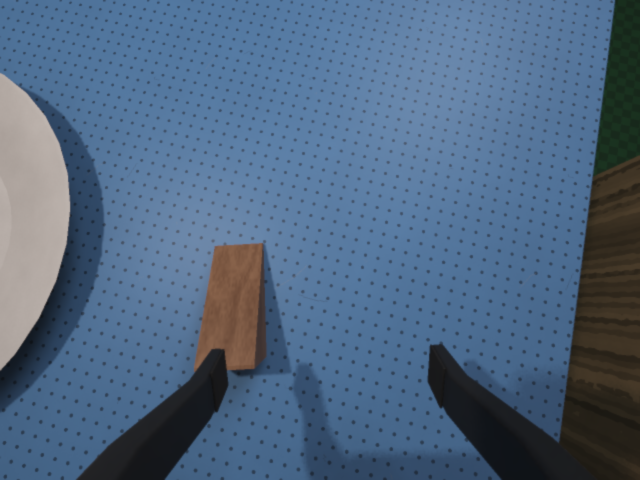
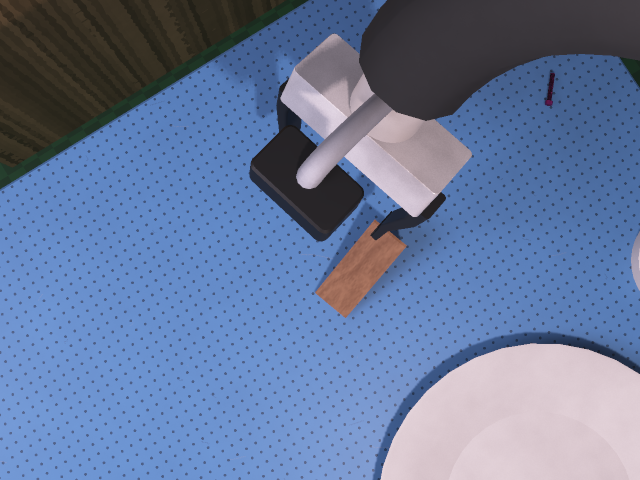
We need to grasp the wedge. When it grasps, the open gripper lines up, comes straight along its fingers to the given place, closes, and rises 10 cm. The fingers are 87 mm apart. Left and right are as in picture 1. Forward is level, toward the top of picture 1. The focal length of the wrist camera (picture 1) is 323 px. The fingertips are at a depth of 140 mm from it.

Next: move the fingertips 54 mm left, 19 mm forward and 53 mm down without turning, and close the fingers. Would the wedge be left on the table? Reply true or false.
false

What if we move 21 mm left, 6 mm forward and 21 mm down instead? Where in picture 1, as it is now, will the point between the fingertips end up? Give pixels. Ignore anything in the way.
(284, 343)

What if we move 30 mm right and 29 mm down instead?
(385, 354)

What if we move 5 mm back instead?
(327, 378)
